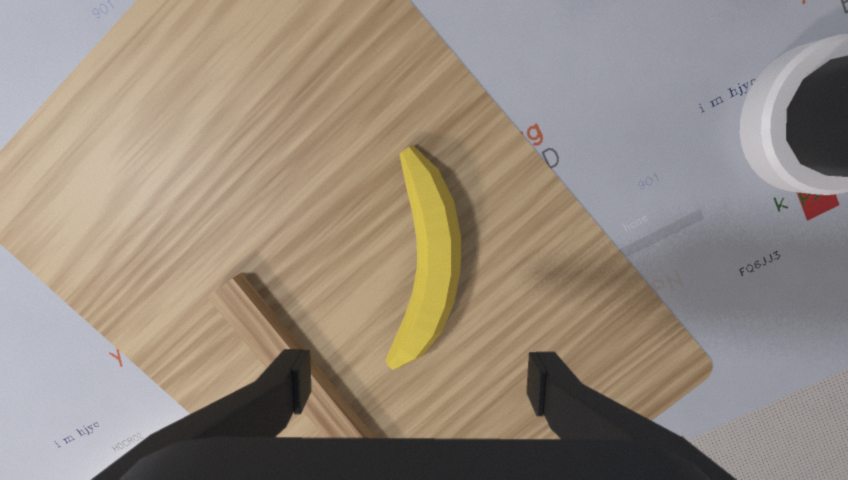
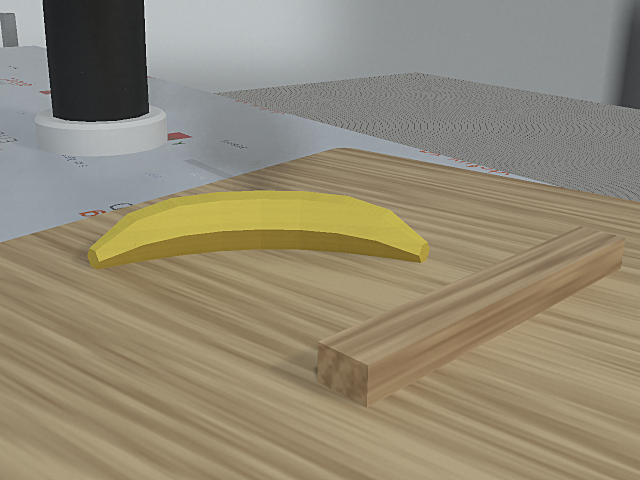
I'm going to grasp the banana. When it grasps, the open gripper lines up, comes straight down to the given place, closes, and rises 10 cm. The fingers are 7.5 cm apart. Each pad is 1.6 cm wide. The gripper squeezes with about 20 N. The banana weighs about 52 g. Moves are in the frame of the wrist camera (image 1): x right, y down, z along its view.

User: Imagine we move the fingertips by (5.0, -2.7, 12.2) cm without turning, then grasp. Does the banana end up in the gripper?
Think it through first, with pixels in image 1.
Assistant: Open fingertips: (441, 269) and (562, 270)
Their height above the table: 1.4 cm
Way in: a finger hits the banana at (441, 273).
Answer: No.
